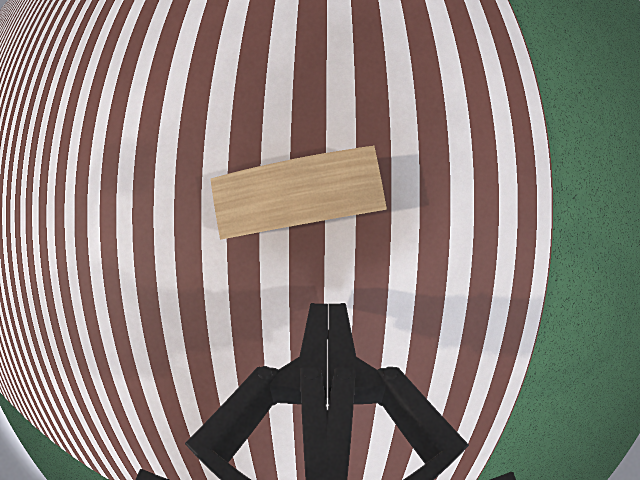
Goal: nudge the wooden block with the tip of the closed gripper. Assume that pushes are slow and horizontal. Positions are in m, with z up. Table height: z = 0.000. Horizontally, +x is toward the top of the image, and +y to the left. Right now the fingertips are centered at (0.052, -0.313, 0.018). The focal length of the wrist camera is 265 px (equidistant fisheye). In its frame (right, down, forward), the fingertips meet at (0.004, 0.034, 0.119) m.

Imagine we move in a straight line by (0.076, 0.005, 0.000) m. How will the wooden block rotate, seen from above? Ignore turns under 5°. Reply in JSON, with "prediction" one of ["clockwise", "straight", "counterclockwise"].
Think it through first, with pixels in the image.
The push goes from (328, 312) to (317, 145).
In the image, it goes mostly up.
The center of mass is at (298, 194).
The push's line passes right of the center of mass.
Pushing up, right of the center of mass, turns it counterclockwise.
Answer: {"prediction": "counterclockwise"}
